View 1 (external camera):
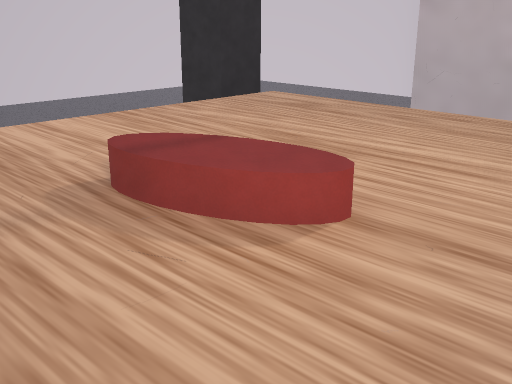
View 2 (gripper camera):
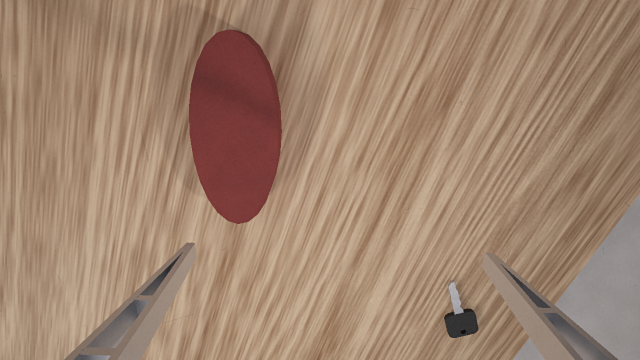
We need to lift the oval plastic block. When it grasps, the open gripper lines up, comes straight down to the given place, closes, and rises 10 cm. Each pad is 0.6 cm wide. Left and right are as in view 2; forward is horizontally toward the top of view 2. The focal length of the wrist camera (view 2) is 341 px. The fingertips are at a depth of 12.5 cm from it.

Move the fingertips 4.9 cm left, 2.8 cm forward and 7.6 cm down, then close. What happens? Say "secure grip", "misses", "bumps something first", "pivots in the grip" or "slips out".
secure grip

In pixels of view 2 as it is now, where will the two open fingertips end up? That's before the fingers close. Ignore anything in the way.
[145, 126] and [340, 134]

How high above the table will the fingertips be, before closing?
0.5 cm
